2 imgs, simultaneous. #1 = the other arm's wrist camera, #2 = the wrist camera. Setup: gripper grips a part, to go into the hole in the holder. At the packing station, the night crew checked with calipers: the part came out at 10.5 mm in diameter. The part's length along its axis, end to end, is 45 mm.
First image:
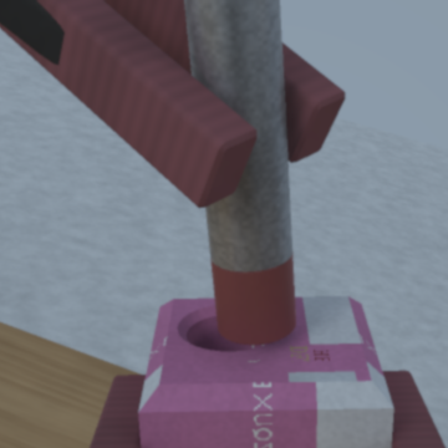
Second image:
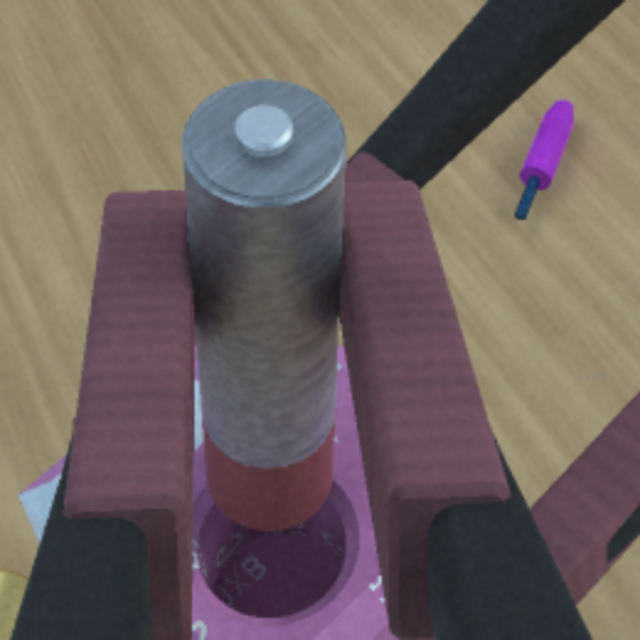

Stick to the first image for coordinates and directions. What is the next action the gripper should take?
Tilt the part's rear end 3° right and 4° farther from the camera, pivoting on its tip. Move the part 3.5 mm left and 3.5 mm farther from the camera. Then push it straight in.
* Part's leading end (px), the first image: [257, 326]
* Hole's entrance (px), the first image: [231, 326]
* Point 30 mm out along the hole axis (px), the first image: [225, 107]
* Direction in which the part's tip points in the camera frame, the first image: [0.07, 0.88, 0.47]
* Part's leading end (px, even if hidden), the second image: [269, 474]
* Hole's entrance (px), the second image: [269, 538]
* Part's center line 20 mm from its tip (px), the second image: [267, 342]
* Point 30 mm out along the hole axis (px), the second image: [228, 340]
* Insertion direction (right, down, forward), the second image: [0.11, 0.67, 0.74]
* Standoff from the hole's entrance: 1.6 mm
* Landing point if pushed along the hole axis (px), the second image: [271, 483]
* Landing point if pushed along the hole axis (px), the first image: [257, 337]
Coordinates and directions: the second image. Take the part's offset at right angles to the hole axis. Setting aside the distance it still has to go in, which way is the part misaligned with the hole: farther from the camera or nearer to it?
Farther
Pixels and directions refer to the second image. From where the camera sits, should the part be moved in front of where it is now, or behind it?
in front
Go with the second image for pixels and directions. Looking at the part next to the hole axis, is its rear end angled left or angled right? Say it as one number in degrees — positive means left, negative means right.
-5
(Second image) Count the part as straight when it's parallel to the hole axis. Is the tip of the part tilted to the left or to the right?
The tip is tilted to the left.
